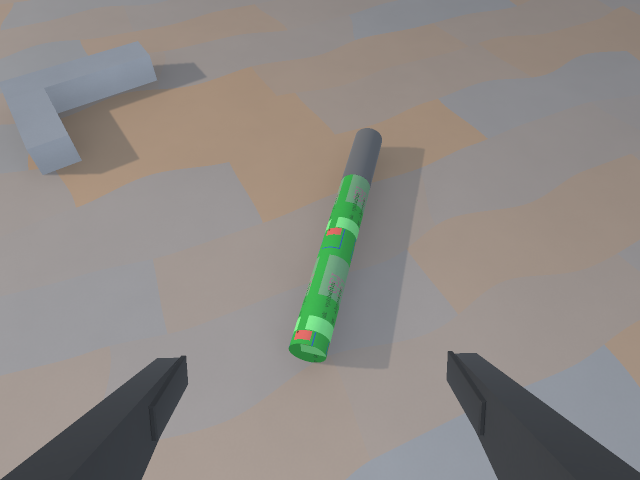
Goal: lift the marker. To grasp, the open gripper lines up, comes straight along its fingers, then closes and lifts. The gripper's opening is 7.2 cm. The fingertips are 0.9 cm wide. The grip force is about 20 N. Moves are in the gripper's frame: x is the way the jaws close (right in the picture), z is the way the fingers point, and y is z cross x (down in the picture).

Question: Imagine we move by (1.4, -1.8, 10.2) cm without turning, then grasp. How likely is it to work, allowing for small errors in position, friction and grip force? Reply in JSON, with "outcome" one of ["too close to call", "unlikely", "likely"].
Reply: {"outcome": "likely"}

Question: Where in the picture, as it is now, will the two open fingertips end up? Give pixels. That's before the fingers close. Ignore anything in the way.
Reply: (269, 235) and (417, 233)

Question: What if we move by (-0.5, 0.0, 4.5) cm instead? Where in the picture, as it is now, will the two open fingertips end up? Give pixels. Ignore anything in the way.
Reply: (205, 313) and (399, 310)

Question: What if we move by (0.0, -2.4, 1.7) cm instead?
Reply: (197, 270) and (434, 267)
